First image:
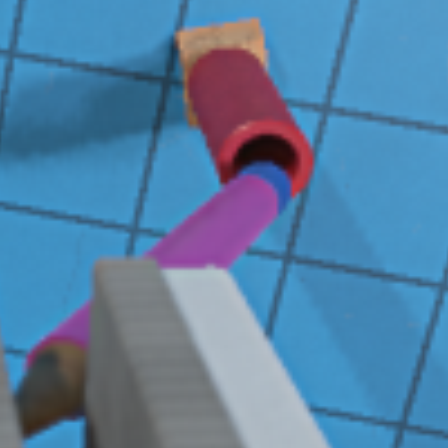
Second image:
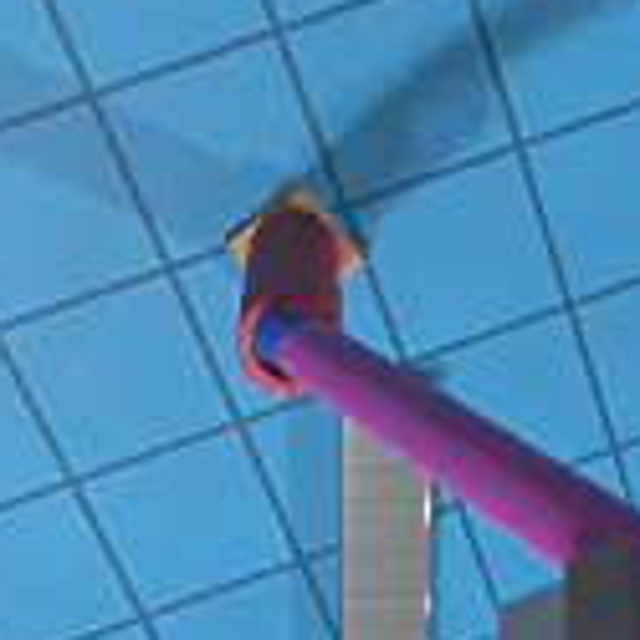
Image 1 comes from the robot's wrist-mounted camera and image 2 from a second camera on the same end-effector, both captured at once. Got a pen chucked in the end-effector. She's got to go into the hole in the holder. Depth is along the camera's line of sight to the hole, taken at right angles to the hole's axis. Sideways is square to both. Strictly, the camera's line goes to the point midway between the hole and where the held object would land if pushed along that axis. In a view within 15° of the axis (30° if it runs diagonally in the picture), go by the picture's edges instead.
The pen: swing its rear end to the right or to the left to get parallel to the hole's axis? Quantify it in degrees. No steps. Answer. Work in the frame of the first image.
right, 15°
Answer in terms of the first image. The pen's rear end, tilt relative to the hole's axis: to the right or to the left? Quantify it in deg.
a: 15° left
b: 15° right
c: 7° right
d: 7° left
a
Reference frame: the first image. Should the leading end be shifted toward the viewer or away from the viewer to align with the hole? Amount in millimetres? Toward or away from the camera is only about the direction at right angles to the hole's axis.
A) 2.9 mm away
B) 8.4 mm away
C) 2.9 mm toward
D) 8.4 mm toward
C
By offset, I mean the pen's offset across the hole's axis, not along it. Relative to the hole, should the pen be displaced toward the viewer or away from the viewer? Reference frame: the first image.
Toward the viewer
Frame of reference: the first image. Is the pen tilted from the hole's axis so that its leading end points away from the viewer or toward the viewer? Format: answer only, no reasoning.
away
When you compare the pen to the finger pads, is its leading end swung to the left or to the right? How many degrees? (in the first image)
right, 27°
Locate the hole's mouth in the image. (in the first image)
(265, 165)
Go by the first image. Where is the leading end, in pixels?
(264, 188)
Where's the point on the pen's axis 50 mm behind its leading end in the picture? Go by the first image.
(190, 259)
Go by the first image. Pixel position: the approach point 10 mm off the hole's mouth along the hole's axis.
(274, 185)
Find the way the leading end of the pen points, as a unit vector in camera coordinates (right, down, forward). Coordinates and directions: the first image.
[0.45, -0.21, 0.87]
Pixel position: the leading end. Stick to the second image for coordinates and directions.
(280, 330)
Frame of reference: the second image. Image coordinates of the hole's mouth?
(291, 345)
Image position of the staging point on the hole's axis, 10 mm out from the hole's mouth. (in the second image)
(290, 368)
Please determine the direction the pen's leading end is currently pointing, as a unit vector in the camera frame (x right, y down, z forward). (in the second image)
[-0.49, -0.30, 0.82]
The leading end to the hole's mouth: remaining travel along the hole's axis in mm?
2.4 mm
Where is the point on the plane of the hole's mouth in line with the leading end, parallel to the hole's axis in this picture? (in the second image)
(280, 325)
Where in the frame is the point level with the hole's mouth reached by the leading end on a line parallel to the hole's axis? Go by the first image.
(262, 184)
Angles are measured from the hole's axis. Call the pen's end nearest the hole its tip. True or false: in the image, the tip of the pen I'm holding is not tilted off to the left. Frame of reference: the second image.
False
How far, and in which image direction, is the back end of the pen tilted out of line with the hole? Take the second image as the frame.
21° to the right
